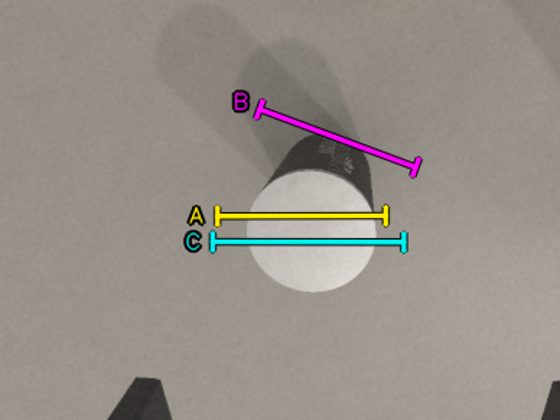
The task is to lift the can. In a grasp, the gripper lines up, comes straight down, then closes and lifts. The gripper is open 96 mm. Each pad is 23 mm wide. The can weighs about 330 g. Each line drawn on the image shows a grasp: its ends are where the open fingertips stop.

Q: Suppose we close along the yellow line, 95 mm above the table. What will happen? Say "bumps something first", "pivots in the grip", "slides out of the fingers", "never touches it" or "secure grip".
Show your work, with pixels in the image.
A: Open fingertips: (217, 216) and (385, 215)
Way in: clear.
The fingers overlap it by 27 mm from their tips.
Width at the pads: 66 mm
Once gripped, the pads press on it head-on.
Weight: about 330 g
Center of mass: (319, 199), 1 mm horizontally from the middle of where it's gripped
The pads can hold that.
Answer: secure grip
